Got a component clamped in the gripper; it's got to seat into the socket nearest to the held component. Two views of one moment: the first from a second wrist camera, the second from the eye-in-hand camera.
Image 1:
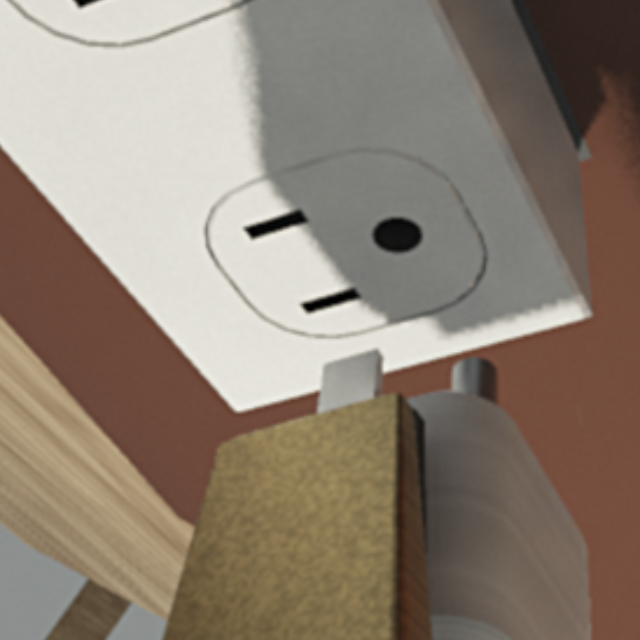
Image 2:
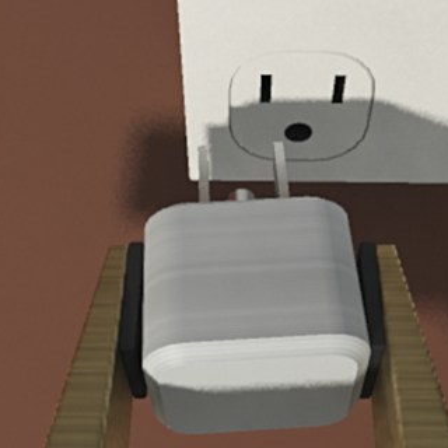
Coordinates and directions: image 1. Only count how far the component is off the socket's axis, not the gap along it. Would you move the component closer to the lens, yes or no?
Yes
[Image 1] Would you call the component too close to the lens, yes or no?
No
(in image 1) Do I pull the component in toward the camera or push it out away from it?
Pull it in toward the camera, 8 mm.
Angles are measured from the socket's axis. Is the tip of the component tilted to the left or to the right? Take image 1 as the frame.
The tip is tilted to the right.
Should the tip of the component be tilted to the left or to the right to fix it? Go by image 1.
The tip should be tilted to the left.
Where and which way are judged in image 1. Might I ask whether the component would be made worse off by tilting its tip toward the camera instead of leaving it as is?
No
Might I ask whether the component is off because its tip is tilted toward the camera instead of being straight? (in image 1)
No
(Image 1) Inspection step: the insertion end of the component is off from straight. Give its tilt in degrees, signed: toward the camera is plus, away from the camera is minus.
-3°
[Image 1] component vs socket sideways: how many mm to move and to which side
9 mm, left
